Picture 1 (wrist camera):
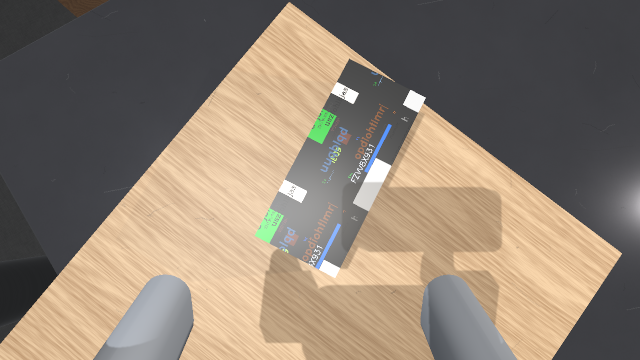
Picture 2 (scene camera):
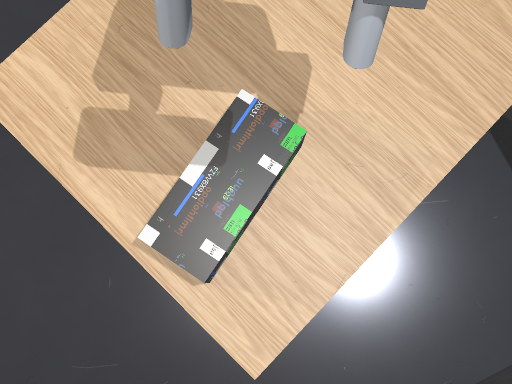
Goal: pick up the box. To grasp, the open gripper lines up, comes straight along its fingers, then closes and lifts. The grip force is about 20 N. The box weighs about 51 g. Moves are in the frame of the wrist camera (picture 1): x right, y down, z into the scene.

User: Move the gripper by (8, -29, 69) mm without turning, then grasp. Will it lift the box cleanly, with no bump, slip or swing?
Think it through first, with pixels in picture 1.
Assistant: Open fingertips: (257, 198) and (399, 199)
Their height above the table: 50 mm
Way in: clear.
Between the pads: nothing. They close 5 mm short of it.
Answer: No

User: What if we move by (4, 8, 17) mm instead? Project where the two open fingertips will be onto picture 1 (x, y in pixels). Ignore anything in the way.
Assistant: (222, 310) and (419, 309)

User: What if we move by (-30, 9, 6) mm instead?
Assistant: (107, 324) and (323, 323)

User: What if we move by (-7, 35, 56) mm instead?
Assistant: (220, 338) and (373, 338)

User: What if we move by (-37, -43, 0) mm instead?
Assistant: (74, 164) and (302, 166)

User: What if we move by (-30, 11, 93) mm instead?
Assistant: (195, 268) and (322, 268)

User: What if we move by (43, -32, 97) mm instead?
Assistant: (326, 190) and (449, 191)

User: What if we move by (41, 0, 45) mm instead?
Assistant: (323, 268) and (486, 268)
